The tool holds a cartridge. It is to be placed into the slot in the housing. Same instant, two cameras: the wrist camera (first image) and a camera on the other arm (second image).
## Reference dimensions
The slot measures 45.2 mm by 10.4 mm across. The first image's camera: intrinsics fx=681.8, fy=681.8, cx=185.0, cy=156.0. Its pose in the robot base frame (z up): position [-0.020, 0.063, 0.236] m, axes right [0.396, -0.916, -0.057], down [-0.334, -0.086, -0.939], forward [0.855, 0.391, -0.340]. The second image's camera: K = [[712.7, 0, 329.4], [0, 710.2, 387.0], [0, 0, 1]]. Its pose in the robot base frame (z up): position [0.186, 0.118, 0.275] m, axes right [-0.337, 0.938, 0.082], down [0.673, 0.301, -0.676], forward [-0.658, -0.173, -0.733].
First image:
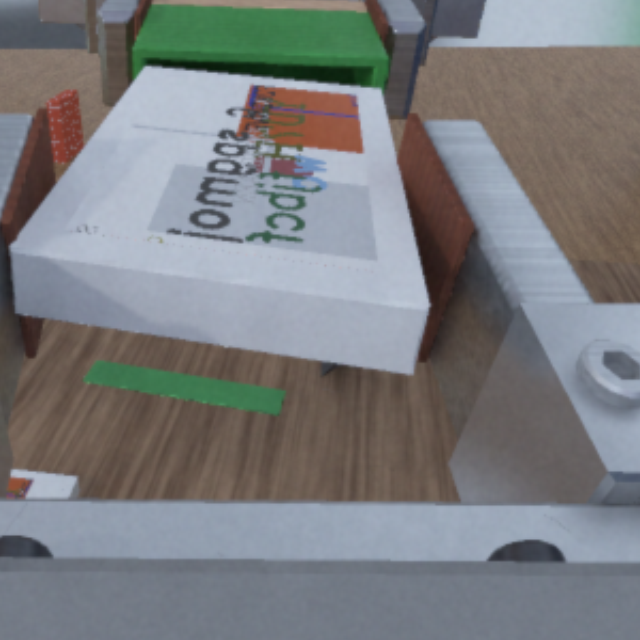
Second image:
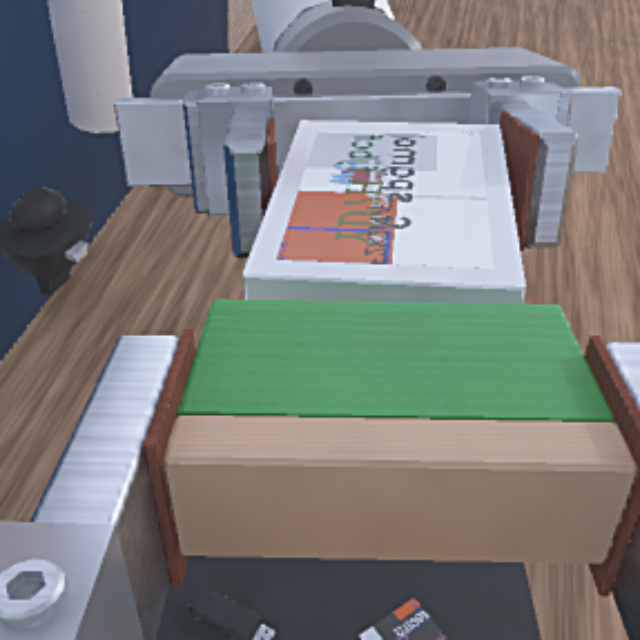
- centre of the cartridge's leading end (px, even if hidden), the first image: [258, 99]
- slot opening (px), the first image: [256, 88]
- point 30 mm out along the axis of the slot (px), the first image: [257, 166]
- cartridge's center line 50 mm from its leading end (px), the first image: [224, 239]
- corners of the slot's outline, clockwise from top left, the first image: [145, 60], [374, 69], [366, 116], [146, 106]
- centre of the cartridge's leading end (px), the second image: [380, 305]
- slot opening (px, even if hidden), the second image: [383, 346]
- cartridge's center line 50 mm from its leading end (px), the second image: [395, 169]
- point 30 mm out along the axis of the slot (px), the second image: [376, 257]
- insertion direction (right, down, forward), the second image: [-0.02, 0.59, -0.80]
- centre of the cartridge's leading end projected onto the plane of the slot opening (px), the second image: [382, 335]
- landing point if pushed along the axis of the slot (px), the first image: [258, 79]
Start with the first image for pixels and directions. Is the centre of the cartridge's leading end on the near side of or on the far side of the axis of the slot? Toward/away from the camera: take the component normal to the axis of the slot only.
near side
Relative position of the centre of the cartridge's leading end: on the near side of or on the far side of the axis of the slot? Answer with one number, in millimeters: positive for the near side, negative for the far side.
2.0
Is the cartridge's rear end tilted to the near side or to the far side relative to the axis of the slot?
near side
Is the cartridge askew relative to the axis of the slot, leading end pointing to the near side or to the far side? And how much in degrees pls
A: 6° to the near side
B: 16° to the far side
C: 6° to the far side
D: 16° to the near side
C
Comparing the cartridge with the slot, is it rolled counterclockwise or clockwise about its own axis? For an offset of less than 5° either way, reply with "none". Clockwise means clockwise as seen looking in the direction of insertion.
none
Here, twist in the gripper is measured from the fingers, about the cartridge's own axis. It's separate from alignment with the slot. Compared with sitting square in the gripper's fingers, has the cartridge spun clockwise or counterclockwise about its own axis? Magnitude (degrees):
clockwise, 1°
